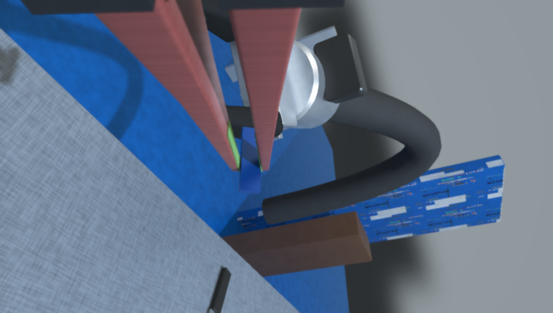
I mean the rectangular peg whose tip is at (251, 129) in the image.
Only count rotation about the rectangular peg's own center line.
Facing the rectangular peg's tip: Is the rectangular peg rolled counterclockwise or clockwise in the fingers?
Counterclockwise
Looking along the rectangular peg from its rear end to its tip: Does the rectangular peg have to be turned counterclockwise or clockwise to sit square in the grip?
Counterclockwise
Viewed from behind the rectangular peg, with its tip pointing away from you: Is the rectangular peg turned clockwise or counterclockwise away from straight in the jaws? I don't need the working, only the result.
Clockwise
